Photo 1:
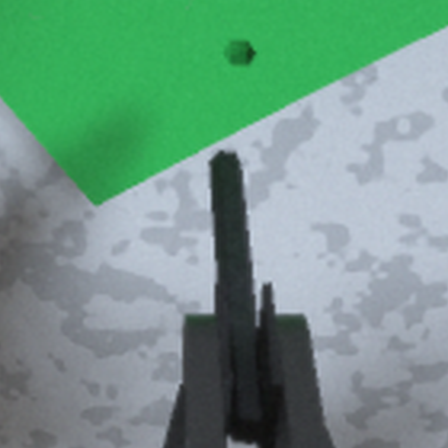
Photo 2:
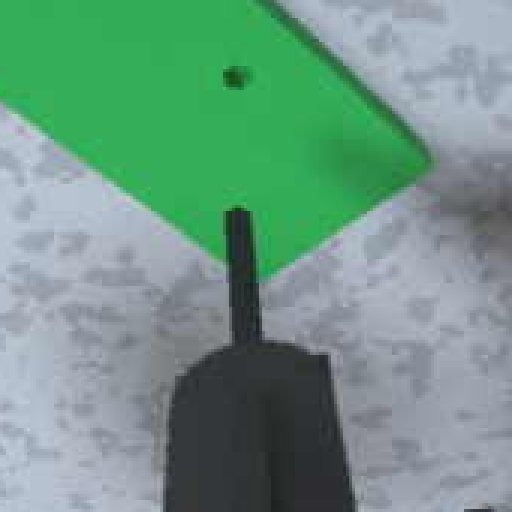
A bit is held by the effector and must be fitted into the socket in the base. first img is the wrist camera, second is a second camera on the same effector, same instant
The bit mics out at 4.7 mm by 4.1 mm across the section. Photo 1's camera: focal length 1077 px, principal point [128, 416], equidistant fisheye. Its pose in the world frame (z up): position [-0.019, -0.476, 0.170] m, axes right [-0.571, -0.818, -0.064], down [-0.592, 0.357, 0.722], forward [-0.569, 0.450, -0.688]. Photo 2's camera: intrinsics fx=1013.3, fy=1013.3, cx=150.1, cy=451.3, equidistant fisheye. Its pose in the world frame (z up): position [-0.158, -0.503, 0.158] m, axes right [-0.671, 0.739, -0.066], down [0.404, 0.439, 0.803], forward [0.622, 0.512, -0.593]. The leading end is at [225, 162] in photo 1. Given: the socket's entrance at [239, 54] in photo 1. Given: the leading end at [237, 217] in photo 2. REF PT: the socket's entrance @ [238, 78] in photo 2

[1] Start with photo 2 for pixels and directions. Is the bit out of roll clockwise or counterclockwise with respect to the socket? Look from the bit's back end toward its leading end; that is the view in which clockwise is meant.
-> Clockwise
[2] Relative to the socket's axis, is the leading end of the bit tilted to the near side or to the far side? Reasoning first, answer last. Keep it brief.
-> Leading end at [237, 217]
20 mm back along its center line: [244, 306]
If it were straight, that would be at [236, 312]
The difference has a component of 6.1 px to the near side
At about 5.22 px/mm, that's 6.1 / 5.22 = 1.2 mm
Its back end leans asin(1.2 / 20) = 3° that way, so its leading end points to the far side
=> Far side
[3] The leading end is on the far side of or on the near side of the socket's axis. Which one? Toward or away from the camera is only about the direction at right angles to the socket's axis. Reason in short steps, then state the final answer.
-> Photo 2: leading end at [237, 217], socket at [238, 78]
Photo 1: leading end at [225, 162], socket at [239, 54]
Let g be the gap along the axis, d the offset away from photo 2's camera, and s the offset to the right in photo 2
s ≈ 0.0 mm
In photo 2 it looks 20.6 mm out along the axis: 0.53 g + 0.84 d = 20.6
In photo 1 it looks -2.6 mm across the axis (right is positive): -0.96 d - 0.26 s = -2.6
Solving: g = 34.6 mm, d = 2.7 mm
=> Far side
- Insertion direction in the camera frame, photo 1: [0.06, -0.72, 0.69]
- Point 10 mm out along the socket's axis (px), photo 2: [238, 110]
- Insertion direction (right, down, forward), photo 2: [0.07, -0.80, 0.59]
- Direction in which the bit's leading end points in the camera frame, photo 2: [0.01, -0.77, 0.64]
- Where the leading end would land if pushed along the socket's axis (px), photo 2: [238, 91]
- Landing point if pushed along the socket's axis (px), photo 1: [223, 51]
